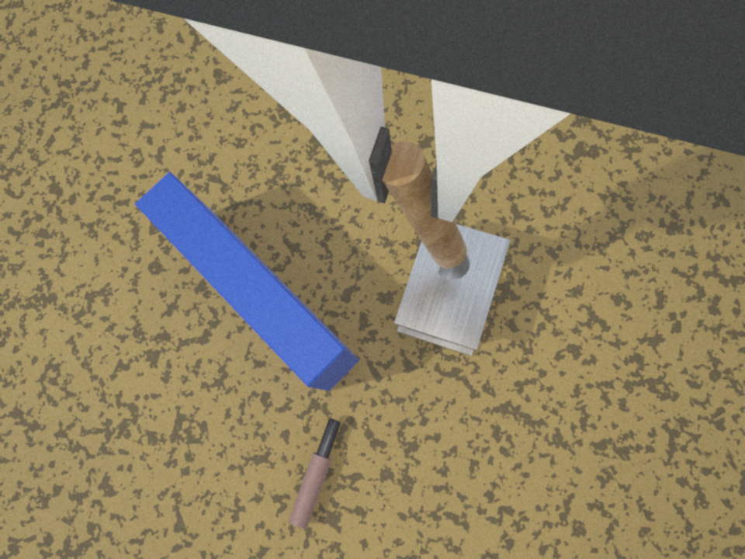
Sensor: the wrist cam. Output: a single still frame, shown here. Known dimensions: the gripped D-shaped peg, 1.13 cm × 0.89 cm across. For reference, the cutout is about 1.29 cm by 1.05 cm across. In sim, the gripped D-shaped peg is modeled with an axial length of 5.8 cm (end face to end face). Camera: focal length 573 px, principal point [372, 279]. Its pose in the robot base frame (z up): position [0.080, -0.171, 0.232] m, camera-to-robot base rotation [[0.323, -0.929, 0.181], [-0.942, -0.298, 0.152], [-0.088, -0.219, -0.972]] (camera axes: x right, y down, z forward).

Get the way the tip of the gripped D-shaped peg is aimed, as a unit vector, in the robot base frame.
[-0.02, -0.25, -0.97]

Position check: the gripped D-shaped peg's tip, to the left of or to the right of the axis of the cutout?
left

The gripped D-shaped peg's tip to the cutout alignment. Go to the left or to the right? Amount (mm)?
2 mm right

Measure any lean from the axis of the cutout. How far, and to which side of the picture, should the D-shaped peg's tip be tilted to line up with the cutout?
13.4° to the left

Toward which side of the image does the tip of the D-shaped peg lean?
Right

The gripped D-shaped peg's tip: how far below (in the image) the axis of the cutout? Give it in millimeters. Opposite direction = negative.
3

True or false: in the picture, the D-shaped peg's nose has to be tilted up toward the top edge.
True

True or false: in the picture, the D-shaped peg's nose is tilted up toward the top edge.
False

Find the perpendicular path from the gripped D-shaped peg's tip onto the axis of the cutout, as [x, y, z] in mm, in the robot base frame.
[3.9, -1.2, 0.0]
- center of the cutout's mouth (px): [452, 262]
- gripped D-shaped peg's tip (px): [449, 251]
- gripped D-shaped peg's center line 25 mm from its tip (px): [431, 220]

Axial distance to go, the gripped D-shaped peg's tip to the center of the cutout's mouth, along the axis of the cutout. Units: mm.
Can't tell exactly when looking along the axis: probably 17 to 40 mm. A side view would help.
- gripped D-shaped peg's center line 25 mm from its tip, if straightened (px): [453, 227]
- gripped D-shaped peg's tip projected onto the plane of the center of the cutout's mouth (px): [446, 271]
